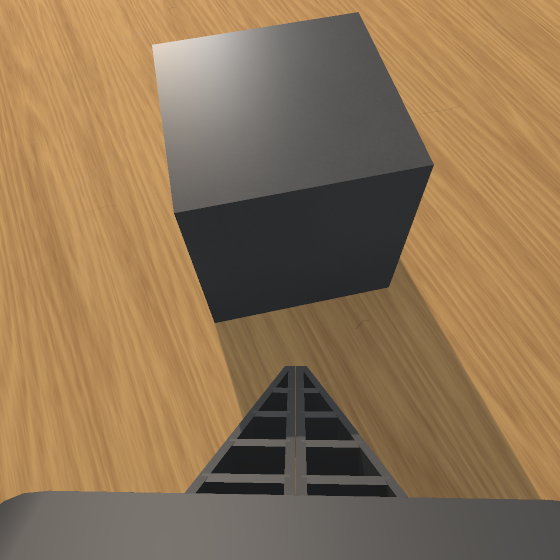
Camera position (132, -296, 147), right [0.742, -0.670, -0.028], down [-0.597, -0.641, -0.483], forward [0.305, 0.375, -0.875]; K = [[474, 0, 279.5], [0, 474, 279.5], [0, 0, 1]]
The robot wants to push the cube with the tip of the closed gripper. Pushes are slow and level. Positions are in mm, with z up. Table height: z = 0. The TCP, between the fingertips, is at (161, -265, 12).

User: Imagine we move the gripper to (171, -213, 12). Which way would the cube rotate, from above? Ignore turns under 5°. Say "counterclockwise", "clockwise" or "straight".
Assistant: clockwise

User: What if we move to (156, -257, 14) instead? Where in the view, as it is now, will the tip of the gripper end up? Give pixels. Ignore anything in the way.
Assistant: (265, 366)
